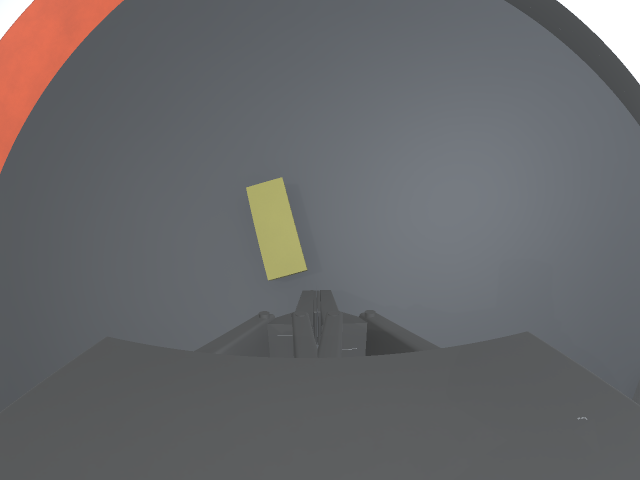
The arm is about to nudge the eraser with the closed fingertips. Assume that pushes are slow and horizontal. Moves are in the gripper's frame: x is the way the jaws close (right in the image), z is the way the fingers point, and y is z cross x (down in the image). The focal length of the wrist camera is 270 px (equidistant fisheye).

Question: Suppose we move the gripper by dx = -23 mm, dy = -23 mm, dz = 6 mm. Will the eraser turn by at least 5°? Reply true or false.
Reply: true

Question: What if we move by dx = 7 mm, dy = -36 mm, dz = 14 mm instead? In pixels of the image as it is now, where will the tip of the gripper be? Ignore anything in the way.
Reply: (328, 237)

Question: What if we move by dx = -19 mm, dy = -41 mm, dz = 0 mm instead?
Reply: (281, 232)
